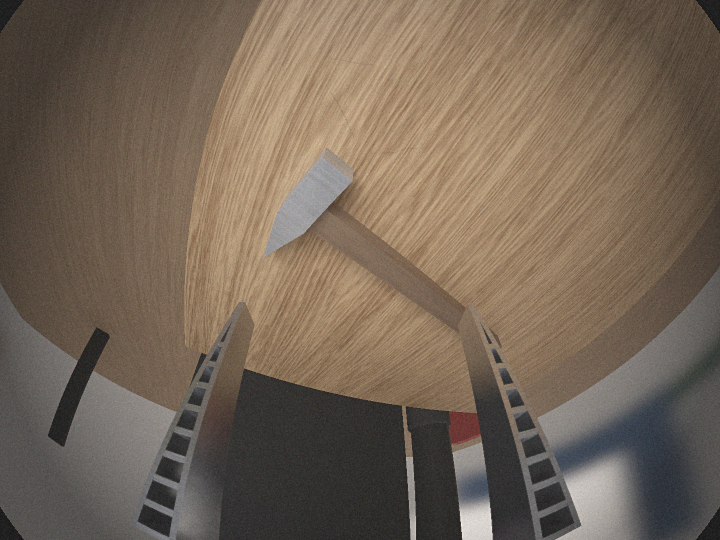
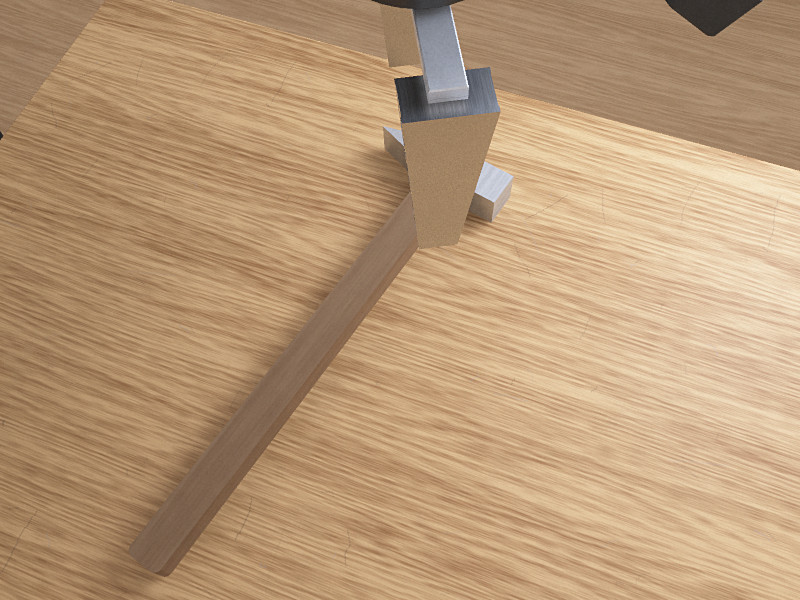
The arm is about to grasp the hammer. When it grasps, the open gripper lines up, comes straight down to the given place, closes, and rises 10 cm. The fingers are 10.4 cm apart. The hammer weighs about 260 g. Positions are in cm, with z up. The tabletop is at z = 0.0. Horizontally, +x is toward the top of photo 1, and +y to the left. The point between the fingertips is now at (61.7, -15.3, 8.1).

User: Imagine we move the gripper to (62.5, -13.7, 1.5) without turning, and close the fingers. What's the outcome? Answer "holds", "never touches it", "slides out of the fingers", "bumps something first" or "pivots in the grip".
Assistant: holds

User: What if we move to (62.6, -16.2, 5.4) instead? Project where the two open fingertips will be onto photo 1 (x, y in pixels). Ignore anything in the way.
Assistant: (275, 264) and (468, 266)

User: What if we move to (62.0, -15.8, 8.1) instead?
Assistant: (256, 311) and (472, 312)
